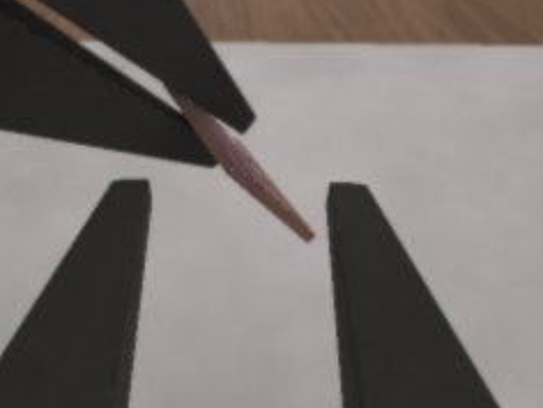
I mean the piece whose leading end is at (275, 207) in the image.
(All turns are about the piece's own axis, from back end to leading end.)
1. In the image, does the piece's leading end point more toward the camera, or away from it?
toward
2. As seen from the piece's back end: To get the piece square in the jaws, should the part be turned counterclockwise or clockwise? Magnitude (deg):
clockwise, 7.1 degrees
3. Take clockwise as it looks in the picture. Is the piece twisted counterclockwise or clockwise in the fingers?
clockwise
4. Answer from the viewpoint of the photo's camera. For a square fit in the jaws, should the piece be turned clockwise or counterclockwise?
counterclockwise
